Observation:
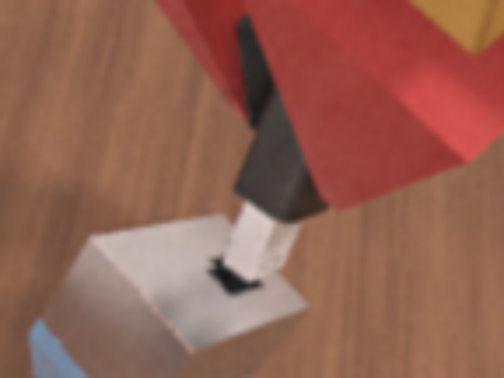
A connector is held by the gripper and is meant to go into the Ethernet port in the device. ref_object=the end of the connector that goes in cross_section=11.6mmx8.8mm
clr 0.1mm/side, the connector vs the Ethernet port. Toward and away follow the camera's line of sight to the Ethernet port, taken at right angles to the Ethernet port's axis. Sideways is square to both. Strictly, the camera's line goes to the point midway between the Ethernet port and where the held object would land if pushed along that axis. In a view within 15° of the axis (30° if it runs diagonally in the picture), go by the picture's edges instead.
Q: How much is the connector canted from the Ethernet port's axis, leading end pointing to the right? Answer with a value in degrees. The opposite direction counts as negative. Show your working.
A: Leading end at (252, 265)
20 mm back along its center line: (291, 177)
If it were straight, that would be at (310, 189)
The difference has a component of 22.4 px to the left
At about 5.46 px/mm, that's 22.4 / 5.46 = 4.1 mm
Its back end leans asin(4.1 / 20) = 12° that way, so its leading end points to the right
Answer: 12
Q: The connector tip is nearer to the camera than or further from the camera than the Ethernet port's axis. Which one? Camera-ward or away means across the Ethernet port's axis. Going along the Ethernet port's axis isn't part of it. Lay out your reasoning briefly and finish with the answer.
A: Leading end at (252, 265), Ethernet port at (235, 278)
Gap along the axis ≈ 2.4 mm
Pushed straight in, it lands at (245, 274)
Its miss has a component of 9.5 px further from the camera
Scale that way ≈ 2.51 px/mm
Offset = 9.5 / 2.51 = 3.8 mm
Answer: Further
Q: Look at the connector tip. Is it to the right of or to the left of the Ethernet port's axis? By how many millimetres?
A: 1.1 mm right
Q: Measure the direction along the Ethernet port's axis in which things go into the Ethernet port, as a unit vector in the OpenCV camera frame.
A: [-0.53, 0.67, 0.52]
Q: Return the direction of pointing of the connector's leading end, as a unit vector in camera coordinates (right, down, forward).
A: [-0.35, 0.78, 0.53]
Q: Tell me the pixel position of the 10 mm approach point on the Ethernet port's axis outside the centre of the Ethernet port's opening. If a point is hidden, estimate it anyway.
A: (263, 241)
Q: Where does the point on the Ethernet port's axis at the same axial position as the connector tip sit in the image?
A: (242, 269)
